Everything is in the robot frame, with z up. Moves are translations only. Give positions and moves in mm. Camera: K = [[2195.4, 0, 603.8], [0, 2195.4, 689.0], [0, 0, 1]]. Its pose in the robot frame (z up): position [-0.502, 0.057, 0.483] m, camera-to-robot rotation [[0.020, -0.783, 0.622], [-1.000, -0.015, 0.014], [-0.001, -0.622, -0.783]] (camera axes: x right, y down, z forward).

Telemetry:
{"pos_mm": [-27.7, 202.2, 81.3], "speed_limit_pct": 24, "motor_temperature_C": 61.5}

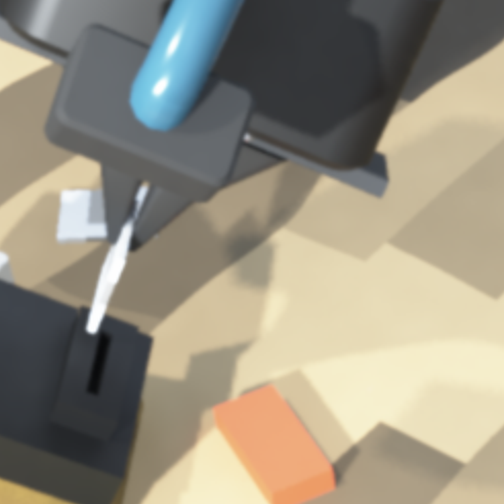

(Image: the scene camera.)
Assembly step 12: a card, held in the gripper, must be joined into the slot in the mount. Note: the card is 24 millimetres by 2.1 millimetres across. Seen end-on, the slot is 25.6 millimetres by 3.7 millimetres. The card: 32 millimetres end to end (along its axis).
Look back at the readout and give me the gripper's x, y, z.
[-27.7, 202.2, 81.3]
